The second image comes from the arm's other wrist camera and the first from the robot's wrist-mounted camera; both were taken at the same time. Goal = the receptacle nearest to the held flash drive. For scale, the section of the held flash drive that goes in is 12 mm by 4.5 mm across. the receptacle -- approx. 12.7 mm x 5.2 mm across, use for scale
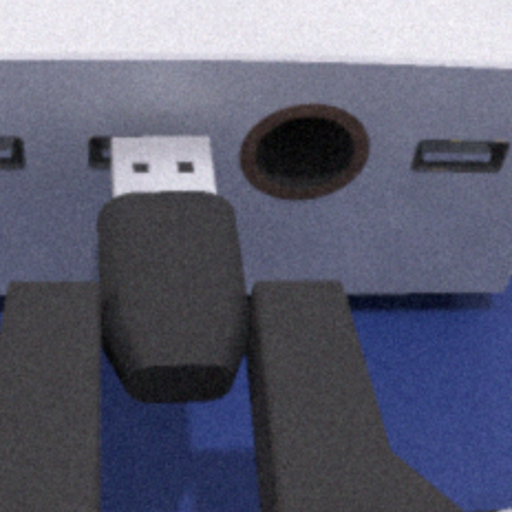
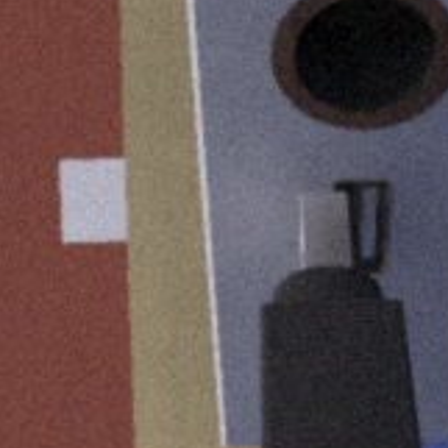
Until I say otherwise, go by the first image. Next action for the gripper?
Shift the held flash drive 2.5 mm left and 3.8 mm away from the camera. Then guide it straight in.
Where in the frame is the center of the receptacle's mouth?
x=139, y=152
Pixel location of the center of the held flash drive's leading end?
x=159, y=148
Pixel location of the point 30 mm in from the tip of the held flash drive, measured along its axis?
x=176, y=345
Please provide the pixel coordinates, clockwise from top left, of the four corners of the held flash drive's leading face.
x=111, y=135, x=209, y=134, x=206, y=161, x=111, y=162
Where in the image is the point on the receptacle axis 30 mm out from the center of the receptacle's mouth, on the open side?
x=145, y=342
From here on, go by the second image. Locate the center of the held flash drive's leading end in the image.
x=322, y=237
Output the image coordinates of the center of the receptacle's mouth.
x=360, y=229
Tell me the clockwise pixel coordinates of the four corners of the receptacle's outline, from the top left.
x=335, y=182, x=388, y=181, x=383, y=273, x=334, y=274
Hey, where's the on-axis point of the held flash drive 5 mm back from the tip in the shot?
x=324, y=272
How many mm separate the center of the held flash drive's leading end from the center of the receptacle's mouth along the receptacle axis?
3.5 mm
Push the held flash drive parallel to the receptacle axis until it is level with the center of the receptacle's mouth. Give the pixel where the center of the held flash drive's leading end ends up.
x=321, y=213
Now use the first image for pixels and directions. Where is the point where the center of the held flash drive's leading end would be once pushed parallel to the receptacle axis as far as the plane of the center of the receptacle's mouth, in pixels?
x=158, y=129
